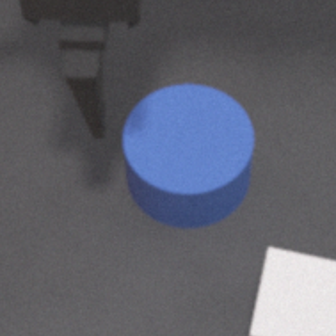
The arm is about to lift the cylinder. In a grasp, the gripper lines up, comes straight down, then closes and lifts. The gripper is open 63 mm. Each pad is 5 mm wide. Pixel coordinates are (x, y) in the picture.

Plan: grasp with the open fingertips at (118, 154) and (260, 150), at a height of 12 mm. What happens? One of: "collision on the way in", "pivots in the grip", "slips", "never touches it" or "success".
success
